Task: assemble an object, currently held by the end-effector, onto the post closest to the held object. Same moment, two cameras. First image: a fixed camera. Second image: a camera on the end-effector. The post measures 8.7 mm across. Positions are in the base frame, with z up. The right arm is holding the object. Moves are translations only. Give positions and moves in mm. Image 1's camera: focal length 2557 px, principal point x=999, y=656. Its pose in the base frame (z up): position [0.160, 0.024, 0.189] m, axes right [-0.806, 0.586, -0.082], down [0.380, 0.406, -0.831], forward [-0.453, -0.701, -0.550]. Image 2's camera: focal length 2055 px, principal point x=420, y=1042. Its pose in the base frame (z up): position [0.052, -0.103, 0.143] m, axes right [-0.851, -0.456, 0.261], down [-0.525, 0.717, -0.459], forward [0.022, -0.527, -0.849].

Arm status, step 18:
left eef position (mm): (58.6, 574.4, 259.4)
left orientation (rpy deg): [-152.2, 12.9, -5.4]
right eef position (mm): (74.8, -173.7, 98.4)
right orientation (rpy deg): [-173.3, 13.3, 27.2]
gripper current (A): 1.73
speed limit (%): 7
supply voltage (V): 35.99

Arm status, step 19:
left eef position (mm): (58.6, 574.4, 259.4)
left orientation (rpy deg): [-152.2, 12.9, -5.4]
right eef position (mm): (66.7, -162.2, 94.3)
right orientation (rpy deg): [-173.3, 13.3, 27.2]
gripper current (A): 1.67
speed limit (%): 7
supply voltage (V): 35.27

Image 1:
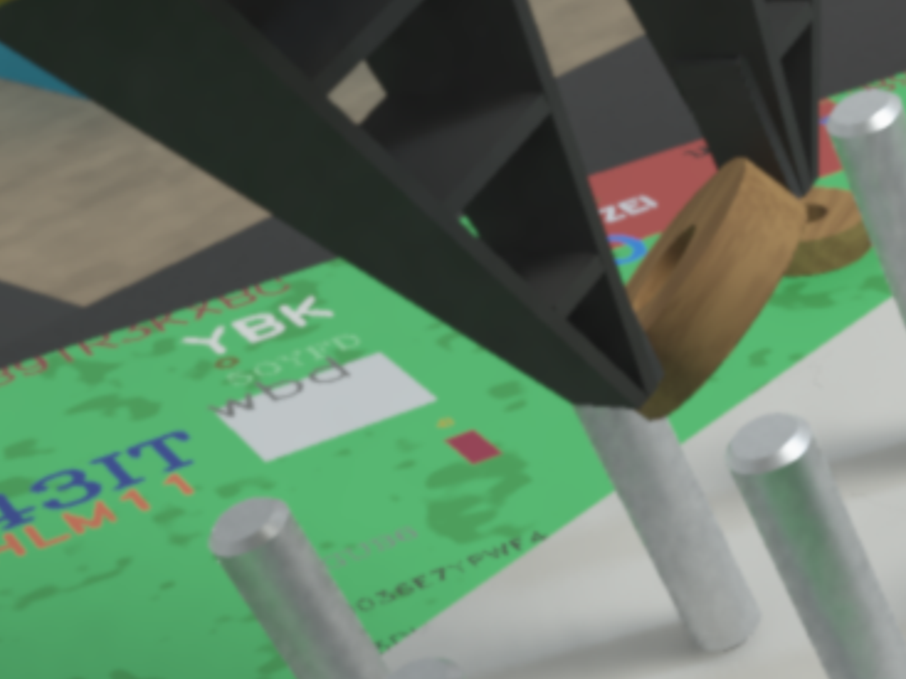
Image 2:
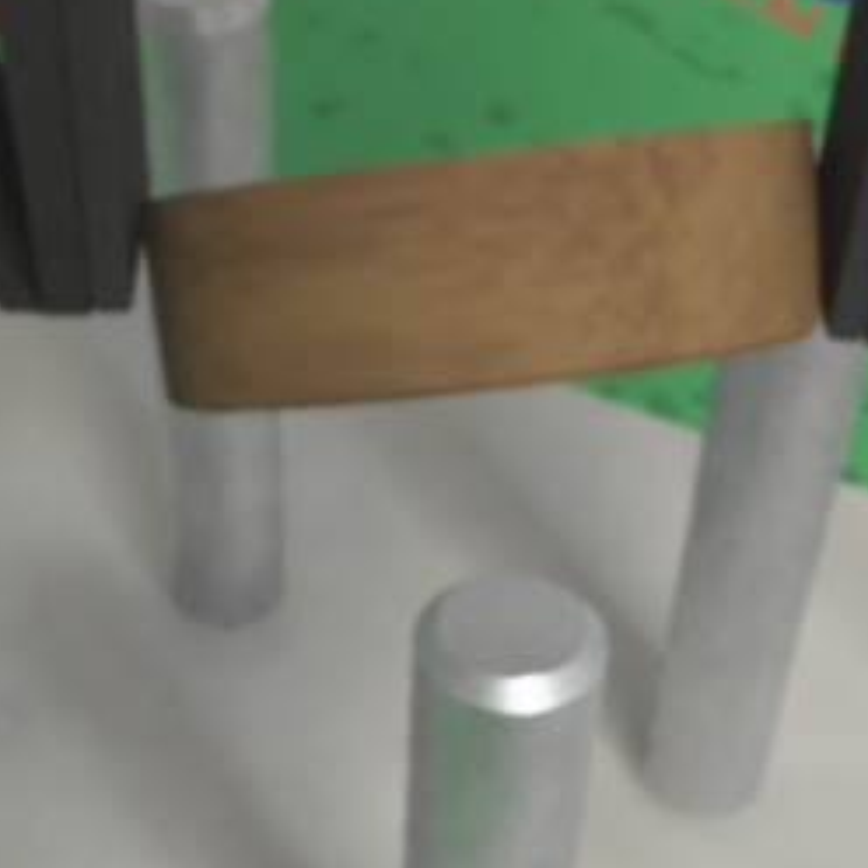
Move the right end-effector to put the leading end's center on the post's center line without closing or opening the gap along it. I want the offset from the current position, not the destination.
(0.0, -4.4, 0.0)
